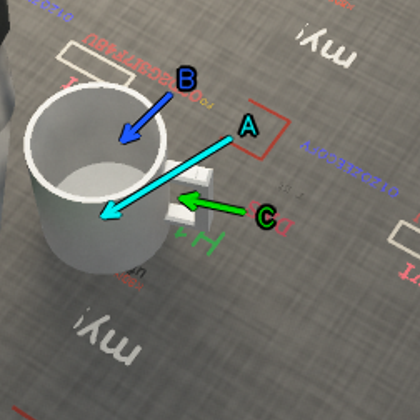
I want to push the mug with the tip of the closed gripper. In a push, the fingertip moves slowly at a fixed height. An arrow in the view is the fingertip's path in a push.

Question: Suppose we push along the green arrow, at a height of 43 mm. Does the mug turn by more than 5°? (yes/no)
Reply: no

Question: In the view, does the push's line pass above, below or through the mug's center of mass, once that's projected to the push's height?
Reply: Through it

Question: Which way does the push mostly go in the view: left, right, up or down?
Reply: left

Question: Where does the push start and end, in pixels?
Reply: From (243, 211) to (182, 198)
